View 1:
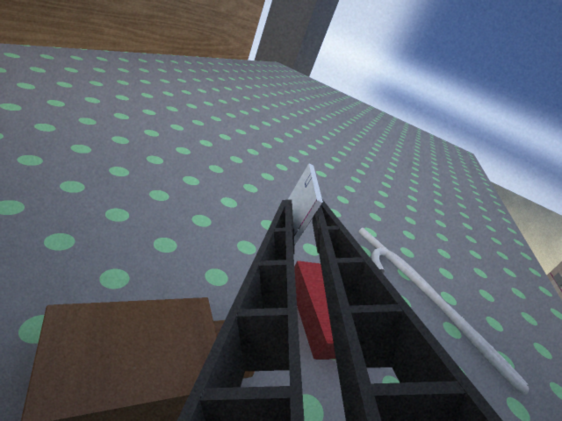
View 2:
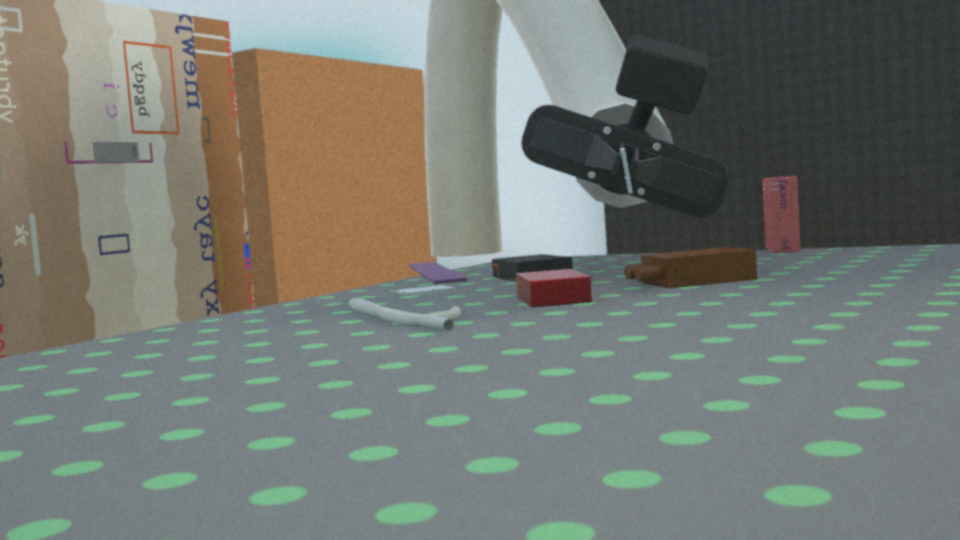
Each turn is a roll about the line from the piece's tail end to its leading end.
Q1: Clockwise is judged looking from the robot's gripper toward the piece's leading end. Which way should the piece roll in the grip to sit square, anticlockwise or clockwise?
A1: anticlockwise
